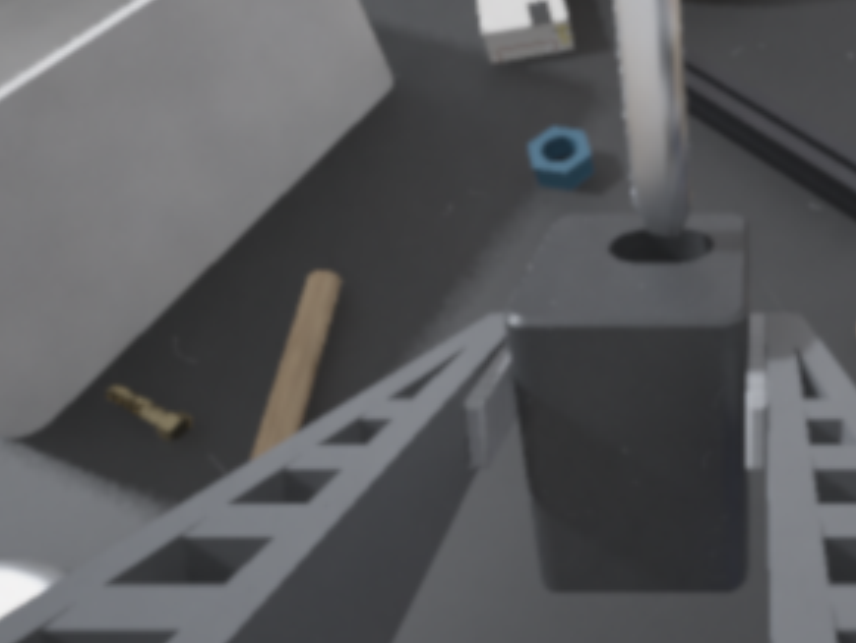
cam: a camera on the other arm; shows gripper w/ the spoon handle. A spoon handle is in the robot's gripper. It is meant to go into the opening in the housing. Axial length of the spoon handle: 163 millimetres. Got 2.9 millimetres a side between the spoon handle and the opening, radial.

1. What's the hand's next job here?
Twist the spoon handle 25° anticlockwise, as seen from its back end. Then push it straight in.
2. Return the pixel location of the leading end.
(664, 230)
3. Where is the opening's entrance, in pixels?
(661, 245)
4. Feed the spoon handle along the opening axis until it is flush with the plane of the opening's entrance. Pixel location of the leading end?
(665, 243)
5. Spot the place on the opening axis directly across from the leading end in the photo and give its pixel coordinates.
(660, 232)
